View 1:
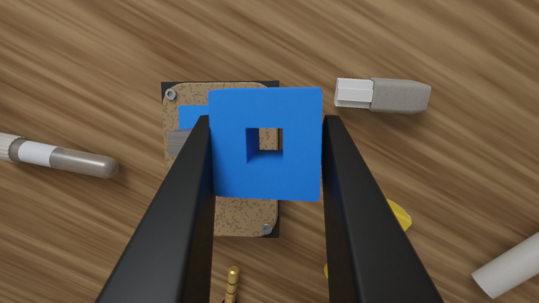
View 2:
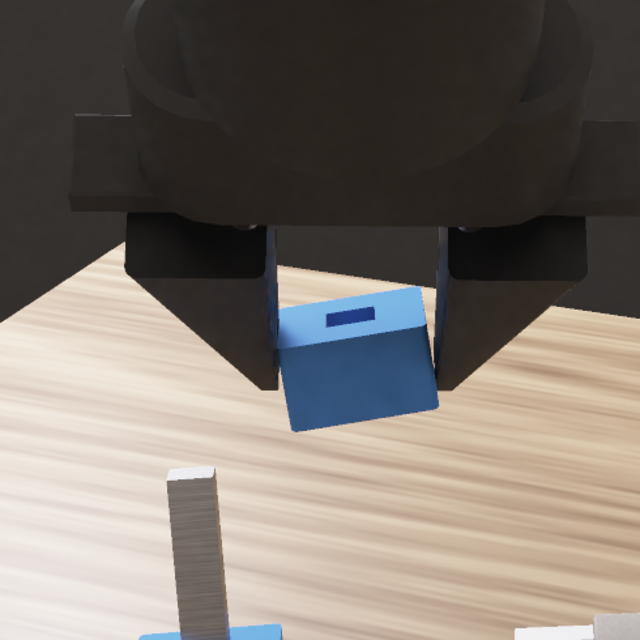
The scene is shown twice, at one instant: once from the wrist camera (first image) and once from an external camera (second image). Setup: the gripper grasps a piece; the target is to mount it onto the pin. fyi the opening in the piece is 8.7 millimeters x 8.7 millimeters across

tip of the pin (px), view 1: (180, 144)
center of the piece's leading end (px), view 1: (274, 134)
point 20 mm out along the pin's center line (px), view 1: (150, 153)
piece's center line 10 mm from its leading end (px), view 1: (268, 141)
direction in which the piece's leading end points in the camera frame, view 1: [0.17, -0.24, 0.96]
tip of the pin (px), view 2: (190, 473)
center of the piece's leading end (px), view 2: (364, 398)
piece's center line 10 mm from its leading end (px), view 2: (355, 345)
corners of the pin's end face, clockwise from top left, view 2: (169, 469), (215, 465), (212, 476), (166, 480)
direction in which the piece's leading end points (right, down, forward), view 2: [0.15, 0.95, 0.27]
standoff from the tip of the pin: 10.1 mm
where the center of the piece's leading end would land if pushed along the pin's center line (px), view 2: (368, 453)
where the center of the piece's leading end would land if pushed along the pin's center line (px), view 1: (276, 131)

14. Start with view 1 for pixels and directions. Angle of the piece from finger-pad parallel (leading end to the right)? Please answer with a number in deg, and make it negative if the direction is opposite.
9.8

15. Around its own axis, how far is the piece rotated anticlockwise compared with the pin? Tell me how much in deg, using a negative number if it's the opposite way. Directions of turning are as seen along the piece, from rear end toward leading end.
0.0

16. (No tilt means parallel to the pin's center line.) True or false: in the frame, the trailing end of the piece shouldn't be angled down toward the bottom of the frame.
True

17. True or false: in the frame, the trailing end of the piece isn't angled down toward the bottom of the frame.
False

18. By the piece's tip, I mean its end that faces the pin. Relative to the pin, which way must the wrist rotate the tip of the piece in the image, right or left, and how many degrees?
Left, 5.0 degrees

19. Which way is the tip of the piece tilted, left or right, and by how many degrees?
Right, 5.0 degrees

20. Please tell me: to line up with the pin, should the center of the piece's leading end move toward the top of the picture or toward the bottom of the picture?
down

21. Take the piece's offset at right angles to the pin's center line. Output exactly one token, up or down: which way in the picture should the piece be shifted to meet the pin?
down
